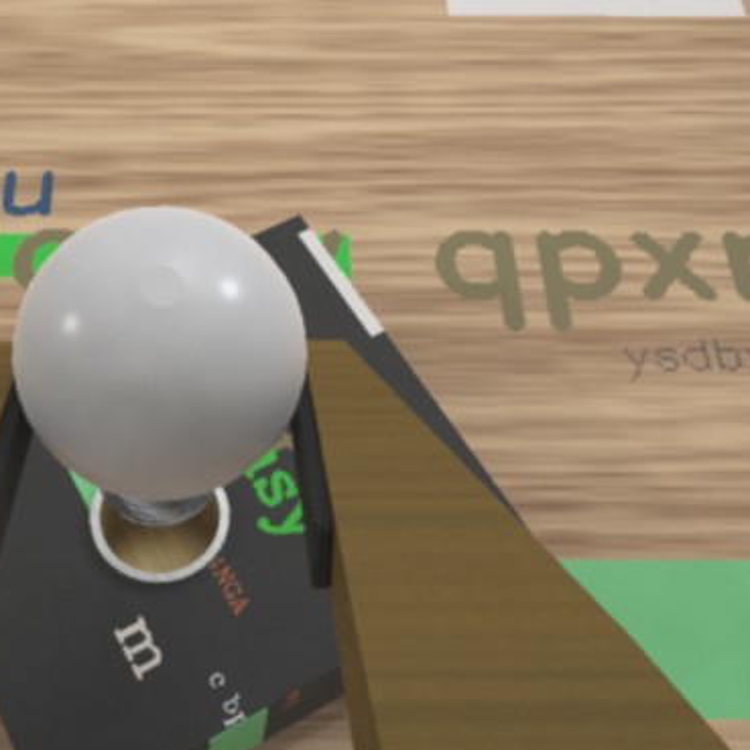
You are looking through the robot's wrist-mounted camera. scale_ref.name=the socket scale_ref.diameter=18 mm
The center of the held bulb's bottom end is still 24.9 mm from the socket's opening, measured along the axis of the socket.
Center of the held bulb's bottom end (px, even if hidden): (157, 466)
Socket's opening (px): (159, 514)
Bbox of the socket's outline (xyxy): [99, 459, 219, 572]
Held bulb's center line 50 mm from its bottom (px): (161, 289)
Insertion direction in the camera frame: [0.00, 0.55, 0.83]
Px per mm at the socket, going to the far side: 6.3
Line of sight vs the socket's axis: 22°
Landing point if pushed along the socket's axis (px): (163, 537)

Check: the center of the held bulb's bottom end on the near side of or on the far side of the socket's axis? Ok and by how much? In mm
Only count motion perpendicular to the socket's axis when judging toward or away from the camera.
Near side, 3.6 mm

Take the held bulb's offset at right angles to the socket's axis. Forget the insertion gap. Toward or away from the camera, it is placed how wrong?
Too much toward the camera

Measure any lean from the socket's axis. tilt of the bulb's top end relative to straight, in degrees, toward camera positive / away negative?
+6°

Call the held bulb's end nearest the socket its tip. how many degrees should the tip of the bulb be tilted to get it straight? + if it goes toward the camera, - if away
+6°

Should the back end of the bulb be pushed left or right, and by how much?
Left, 2°

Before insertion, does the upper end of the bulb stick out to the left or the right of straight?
right
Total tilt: 6°
